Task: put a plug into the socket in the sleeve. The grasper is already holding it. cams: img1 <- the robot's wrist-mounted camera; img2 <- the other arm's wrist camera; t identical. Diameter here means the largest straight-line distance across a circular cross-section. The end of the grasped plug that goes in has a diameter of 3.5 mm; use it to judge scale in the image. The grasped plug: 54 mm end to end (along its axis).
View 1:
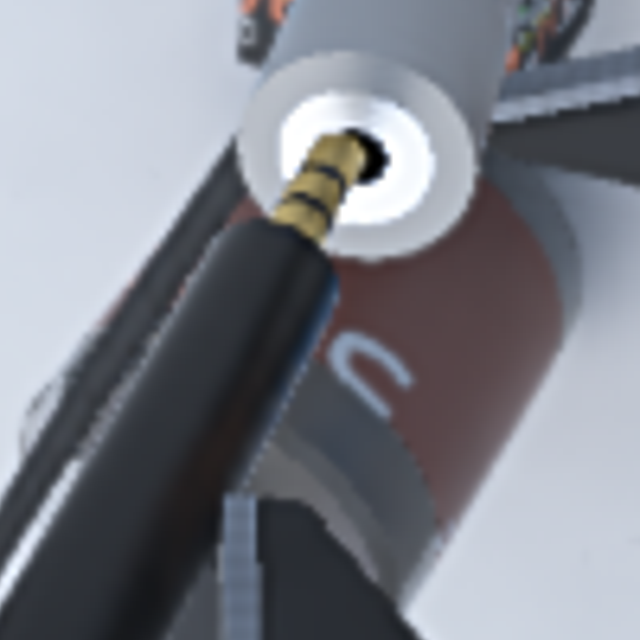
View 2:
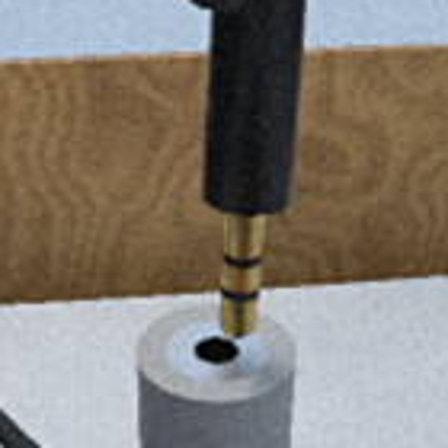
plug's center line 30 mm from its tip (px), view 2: [257, 21]
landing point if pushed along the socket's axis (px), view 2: [236, 350]
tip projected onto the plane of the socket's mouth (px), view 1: [345, 132]
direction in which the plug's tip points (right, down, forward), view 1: [0.35, -0.40, 0.85]
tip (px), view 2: [237, 331]

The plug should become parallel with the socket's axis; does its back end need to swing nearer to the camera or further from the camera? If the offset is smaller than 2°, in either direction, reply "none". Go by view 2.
nearer

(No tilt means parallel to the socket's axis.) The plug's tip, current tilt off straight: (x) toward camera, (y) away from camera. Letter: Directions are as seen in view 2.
x
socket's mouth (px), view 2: [216, 350]
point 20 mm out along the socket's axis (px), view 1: [286, 346]

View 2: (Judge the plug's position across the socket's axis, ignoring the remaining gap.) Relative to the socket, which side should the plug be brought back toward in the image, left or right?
Left

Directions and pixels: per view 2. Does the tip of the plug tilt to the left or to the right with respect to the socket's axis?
left

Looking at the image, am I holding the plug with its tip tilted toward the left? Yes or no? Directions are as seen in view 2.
Yes
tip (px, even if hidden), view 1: [338, 151]

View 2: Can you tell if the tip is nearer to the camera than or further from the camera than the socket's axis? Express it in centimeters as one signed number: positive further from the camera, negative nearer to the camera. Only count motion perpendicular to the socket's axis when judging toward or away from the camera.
0.0
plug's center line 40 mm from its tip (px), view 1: [115, 567]
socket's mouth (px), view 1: [355, 157]
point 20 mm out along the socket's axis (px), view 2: [220, 162]
